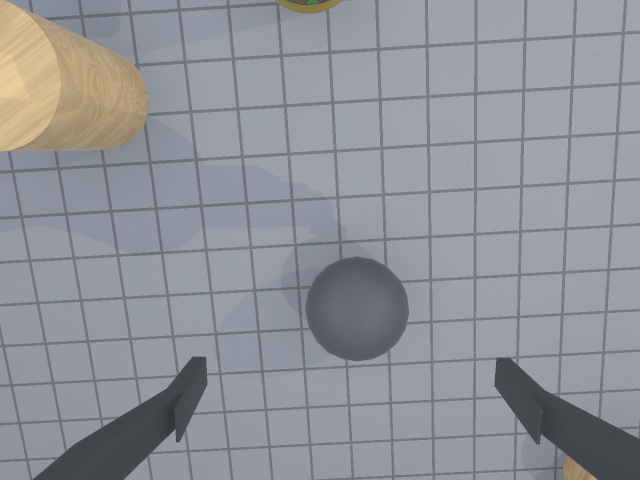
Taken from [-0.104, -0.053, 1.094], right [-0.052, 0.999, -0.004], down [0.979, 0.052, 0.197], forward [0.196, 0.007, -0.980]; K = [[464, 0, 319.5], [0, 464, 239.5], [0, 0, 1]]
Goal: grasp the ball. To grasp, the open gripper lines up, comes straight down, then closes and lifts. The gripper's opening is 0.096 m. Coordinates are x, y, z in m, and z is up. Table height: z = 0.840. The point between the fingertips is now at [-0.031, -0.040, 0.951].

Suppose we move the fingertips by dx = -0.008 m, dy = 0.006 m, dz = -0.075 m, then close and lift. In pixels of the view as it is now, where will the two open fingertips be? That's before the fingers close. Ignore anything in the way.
[256, 283] and [453, 284]

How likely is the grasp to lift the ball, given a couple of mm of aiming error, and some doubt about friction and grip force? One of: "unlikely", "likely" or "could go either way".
could go either way

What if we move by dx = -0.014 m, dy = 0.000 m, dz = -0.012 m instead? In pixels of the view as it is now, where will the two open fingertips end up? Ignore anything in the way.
[215, 318] and [487, 319]

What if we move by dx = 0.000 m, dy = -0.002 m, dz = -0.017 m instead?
[211, 348] and [471, 349]
